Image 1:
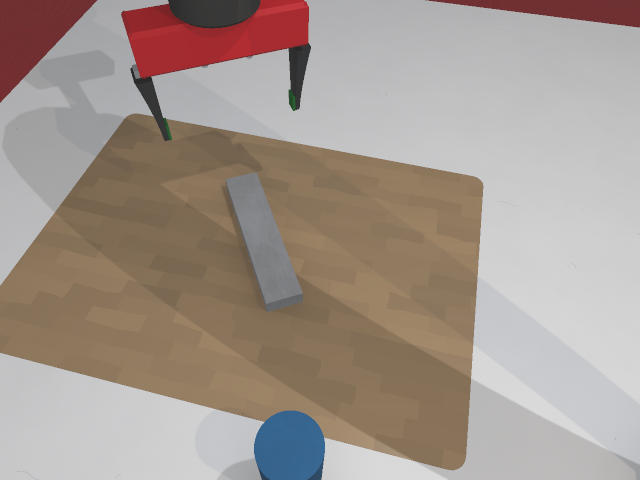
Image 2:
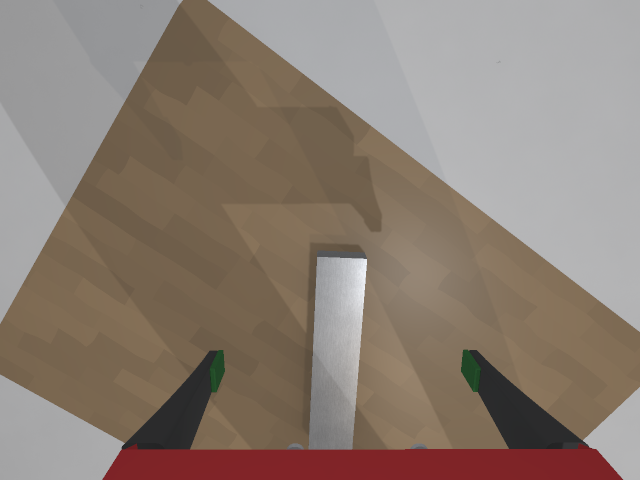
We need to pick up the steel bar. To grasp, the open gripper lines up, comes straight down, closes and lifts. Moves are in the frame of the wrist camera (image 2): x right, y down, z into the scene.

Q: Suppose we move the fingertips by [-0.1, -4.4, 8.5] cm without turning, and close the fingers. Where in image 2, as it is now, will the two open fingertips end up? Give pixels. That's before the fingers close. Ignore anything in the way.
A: [254, 255] and [414, 254]

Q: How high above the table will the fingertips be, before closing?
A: 0.9 cm

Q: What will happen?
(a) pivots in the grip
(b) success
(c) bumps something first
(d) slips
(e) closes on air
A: a

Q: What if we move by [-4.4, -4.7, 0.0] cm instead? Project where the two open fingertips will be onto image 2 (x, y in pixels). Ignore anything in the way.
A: [125, 255] and [362, 254]

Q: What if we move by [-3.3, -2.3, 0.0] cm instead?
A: [151, 308] and [388, 308]

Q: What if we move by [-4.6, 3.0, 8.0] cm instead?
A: [183, 369] and [345, 368]

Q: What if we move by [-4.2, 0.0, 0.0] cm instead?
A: [129, 360] and [366, 360]
